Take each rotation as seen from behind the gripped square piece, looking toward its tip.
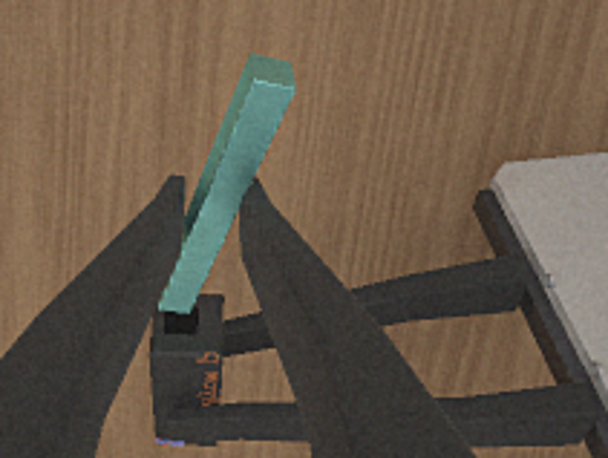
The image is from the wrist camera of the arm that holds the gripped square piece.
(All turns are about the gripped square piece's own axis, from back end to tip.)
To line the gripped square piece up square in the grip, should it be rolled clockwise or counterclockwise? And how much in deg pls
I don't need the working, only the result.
clockwise, 5°
